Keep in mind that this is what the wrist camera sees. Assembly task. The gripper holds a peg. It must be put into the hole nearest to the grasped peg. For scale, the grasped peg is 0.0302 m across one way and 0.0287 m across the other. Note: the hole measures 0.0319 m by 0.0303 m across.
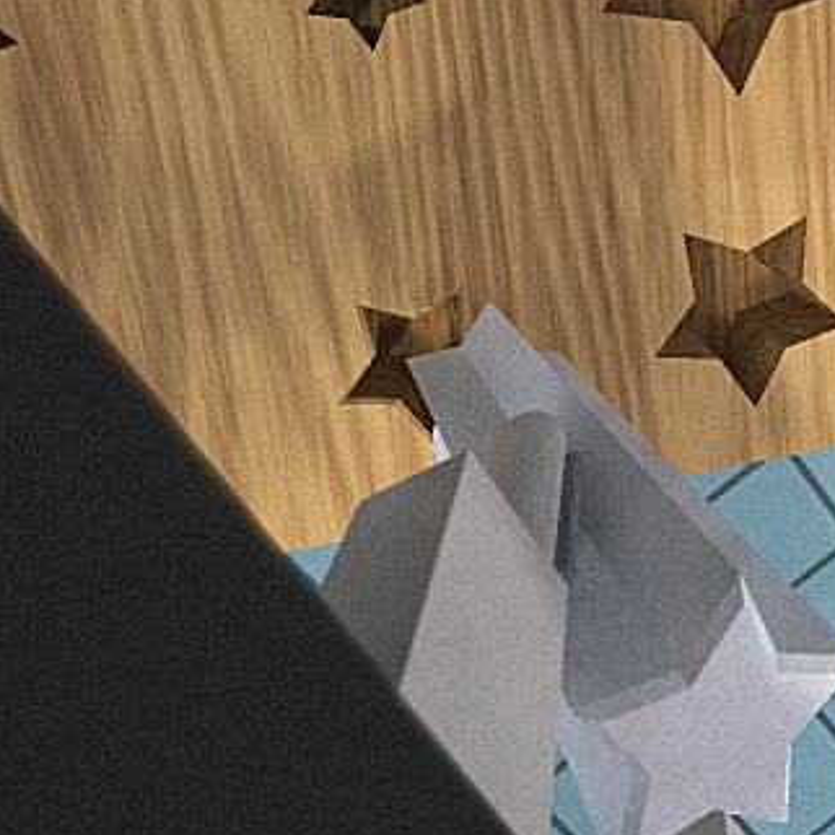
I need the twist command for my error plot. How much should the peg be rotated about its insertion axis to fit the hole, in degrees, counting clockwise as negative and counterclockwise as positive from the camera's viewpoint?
-25°
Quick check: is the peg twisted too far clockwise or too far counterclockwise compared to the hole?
counterclockwise
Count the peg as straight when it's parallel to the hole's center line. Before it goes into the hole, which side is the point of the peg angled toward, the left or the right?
It's angled toward the left.
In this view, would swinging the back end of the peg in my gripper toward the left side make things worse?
No
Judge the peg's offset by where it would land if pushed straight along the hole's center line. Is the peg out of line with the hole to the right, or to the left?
right
